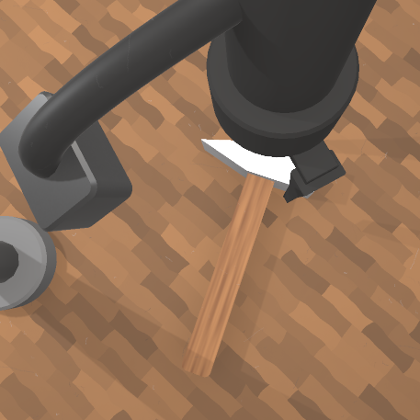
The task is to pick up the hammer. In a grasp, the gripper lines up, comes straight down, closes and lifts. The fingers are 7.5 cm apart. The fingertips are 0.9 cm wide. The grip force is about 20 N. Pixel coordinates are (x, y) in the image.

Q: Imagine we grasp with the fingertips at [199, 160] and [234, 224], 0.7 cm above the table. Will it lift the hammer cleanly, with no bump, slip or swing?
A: No.
